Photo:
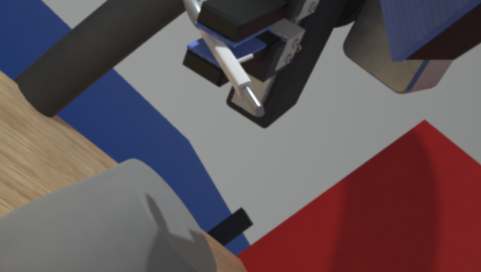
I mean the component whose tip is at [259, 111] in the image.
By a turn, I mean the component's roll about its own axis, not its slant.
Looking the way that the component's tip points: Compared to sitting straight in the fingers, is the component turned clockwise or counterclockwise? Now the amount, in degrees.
31° clockwise
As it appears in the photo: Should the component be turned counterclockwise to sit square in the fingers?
no
